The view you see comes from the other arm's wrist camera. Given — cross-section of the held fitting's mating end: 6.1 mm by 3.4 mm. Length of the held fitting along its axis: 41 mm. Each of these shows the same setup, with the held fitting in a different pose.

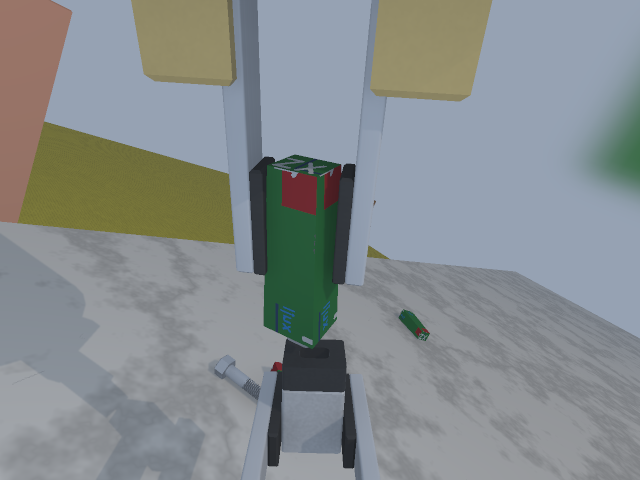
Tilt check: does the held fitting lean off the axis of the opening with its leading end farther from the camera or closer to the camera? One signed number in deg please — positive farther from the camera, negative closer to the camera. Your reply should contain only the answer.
12
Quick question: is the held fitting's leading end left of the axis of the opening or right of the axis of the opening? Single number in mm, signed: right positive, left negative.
-3.4
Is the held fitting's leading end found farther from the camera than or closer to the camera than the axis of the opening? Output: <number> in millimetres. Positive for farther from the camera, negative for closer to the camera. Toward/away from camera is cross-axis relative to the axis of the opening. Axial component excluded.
-0.4
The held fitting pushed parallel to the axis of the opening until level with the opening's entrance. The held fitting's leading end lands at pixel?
(300, 353)
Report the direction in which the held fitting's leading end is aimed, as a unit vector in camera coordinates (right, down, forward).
[-0.05, 0.87, 0.48]

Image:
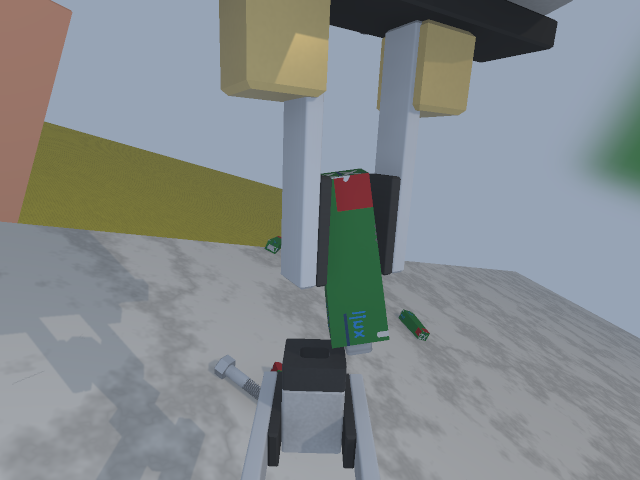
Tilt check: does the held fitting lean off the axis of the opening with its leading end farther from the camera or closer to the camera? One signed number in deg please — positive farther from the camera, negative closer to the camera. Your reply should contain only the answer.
1
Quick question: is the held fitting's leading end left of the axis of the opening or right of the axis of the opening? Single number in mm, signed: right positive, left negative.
10.1
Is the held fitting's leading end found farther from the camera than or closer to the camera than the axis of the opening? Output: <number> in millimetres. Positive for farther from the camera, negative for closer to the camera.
1.0
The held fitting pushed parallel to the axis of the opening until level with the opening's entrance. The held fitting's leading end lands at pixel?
(358, 353)
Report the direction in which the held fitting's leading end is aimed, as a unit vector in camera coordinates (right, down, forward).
[0.12, 0.95, 0.29]

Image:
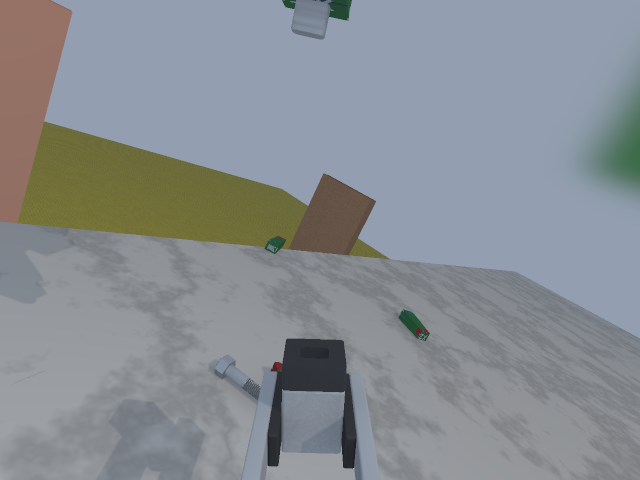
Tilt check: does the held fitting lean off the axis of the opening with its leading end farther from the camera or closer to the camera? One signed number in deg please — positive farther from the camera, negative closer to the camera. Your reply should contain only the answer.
-1
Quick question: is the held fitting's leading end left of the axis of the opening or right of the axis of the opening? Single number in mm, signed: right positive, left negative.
-3.6
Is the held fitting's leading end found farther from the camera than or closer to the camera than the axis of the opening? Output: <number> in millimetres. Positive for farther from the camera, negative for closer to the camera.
1.4
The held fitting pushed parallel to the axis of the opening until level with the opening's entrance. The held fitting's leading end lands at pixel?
(299, 348)
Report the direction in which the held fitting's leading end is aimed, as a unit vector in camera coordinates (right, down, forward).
[-0.22, 0.94, 0.27]

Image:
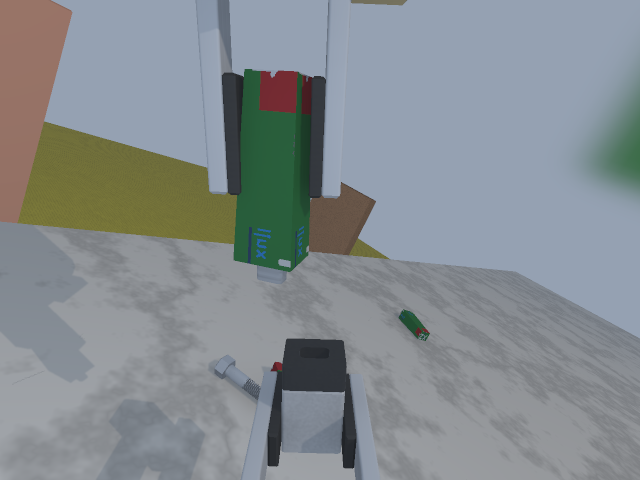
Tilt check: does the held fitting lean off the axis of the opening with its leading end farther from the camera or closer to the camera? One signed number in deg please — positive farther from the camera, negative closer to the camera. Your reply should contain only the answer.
2
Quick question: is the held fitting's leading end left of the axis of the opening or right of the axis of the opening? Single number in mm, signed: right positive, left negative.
-10.0
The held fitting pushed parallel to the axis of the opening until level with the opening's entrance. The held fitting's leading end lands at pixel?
(271, 352)
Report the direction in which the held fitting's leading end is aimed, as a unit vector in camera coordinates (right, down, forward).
[-0.08, 0.95, 0.31]

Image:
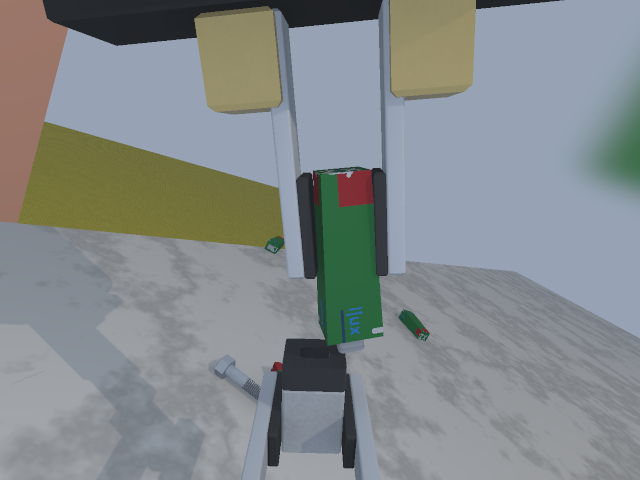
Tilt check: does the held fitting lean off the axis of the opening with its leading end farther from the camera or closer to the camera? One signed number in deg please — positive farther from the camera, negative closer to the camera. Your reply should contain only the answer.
0
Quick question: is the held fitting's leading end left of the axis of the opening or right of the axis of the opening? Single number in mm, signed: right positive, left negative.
8.2
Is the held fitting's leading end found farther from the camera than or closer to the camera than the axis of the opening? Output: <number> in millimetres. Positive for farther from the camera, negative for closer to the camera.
1.0
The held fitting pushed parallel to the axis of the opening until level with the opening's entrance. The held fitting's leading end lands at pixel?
(350, 352)
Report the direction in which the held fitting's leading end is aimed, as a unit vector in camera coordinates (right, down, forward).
[0.07, 0.96, 0.28]

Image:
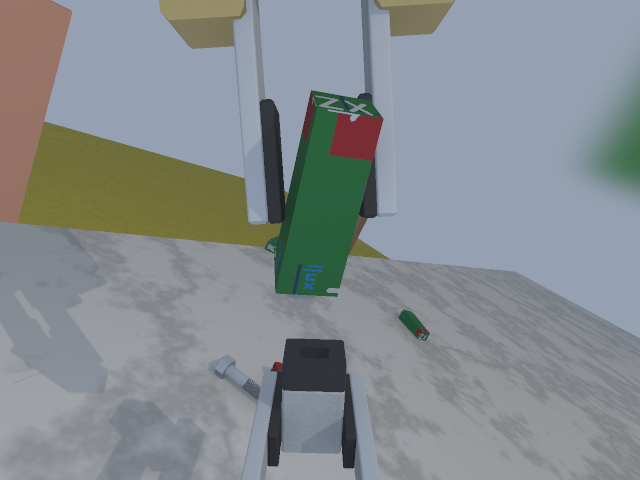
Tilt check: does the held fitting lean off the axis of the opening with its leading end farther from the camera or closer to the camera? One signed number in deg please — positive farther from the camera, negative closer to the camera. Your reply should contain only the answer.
19
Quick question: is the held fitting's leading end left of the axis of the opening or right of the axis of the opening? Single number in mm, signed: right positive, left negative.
-3.6
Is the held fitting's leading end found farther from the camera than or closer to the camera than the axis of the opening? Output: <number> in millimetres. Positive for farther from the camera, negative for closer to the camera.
-1.0
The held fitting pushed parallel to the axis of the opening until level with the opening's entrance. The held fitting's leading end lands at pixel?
(298, 354)
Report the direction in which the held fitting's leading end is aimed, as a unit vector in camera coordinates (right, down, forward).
[-0.20, 0.79, 0.58]

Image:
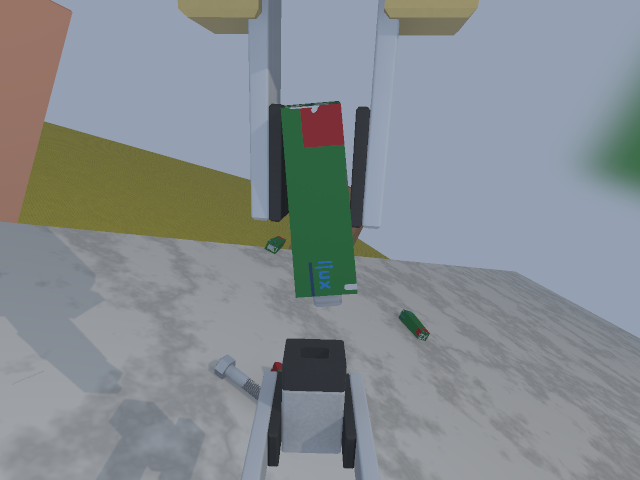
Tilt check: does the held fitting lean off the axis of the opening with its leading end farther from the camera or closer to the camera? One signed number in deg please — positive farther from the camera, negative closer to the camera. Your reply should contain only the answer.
7
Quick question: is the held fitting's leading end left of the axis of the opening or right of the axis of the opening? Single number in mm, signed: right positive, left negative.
2.5
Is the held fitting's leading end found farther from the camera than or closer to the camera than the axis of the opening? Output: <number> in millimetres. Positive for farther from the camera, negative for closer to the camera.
-0.7
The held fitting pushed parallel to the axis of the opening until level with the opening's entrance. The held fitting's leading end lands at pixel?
(325, 354)
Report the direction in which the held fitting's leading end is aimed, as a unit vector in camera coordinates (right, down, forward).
[0.08, 0.91, 0.40]

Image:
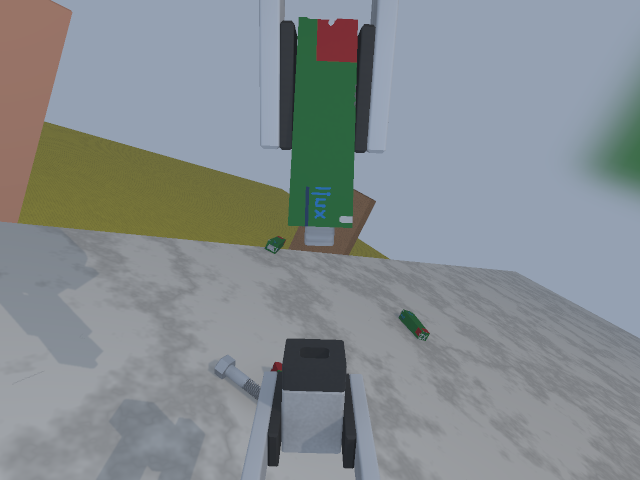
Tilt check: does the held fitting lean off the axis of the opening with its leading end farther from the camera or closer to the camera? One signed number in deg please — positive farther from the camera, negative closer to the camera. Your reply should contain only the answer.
0
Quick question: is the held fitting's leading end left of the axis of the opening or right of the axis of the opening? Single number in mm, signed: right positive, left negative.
0.0
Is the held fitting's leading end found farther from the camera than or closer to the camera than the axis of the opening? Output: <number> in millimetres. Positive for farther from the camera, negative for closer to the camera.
0.0
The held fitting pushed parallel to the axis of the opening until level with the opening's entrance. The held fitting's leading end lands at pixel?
(314, 352)
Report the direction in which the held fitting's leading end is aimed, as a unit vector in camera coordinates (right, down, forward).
[-0.04, 0.96, 0.29]
